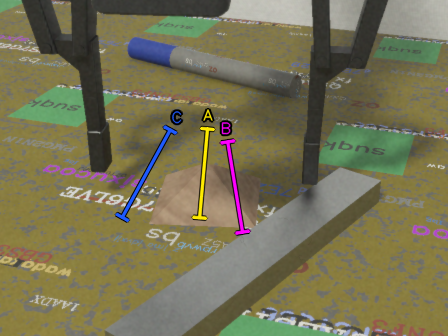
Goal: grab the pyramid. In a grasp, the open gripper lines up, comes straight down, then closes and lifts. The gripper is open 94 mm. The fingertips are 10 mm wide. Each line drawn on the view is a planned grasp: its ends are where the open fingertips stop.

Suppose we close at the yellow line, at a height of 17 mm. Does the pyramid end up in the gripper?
No.
